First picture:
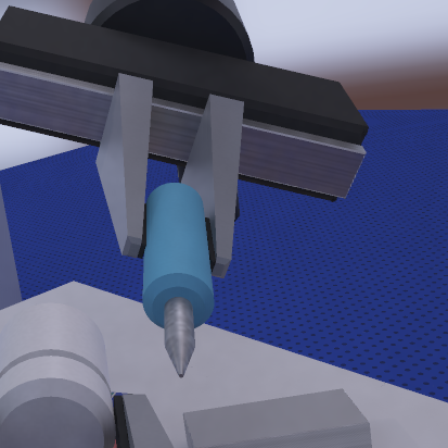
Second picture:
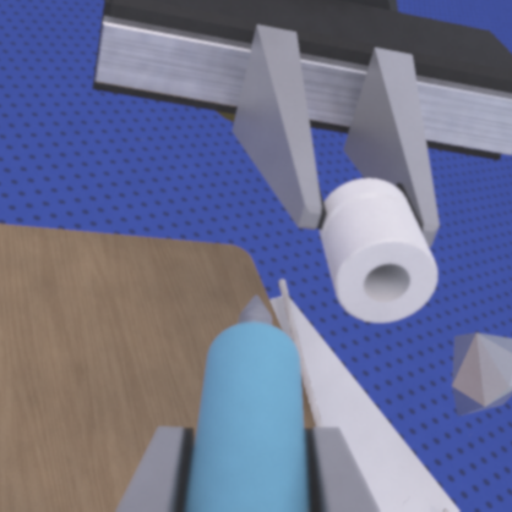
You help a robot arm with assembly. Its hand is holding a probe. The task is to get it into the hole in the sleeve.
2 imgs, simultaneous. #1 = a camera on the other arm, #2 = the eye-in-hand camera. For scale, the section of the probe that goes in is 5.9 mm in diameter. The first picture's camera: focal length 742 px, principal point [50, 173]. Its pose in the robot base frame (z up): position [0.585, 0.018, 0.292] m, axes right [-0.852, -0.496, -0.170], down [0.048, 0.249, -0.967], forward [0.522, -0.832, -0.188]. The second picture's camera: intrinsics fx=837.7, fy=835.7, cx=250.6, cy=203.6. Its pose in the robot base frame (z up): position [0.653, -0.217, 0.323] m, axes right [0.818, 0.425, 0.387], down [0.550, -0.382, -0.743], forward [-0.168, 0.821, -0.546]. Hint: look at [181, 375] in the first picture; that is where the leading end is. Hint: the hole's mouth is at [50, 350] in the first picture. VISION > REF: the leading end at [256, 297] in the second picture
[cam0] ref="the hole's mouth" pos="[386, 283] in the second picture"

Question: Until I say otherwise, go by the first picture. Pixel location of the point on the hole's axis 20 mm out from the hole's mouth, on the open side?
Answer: [50, 297]

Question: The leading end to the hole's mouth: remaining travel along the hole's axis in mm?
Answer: 1.5 mm

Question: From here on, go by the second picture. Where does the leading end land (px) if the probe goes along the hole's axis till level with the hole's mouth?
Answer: [255, 292]

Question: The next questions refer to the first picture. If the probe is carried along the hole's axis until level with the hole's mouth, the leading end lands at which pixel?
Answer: [182, 380]

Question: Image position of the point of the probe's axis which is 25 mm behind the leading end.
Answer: [177, 296]

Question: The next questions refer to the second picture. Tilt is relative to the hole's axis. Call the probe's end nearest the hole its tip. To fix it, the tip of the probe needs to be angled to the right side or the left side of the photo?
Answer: It needs to be angled to the left side.

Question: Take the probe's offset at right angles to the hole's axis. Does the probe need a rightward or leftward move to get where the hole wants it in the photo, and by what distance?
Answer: Rightward, 24.1 mm

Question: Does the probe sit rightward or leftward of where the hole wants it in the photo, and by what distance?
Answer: Leftward, 24.1 mm

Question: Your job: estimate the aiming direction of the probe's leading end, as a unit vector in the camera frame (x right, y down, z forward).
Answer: [0.03, -0.36, 0.93]

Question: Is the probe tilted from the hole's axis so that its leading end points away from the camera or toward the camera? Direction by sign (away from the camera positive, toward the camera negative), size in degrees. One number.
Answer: 10.4

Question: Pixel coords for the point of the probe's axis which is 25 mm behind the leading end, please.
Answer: [253, 371]

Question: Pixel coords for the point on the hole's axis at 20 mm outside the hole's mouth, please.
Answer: [412, 353]

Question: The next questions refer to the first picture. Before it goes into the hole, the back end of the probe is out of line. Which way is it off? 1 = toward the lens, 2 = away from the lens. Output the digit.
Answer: 1

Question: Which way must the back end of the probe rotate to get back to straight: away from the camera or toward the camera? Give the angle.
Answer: Away from the camera, 6.7°

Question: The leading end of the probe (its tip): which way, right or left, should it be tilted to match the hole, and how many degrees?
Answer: Right, 8.6°
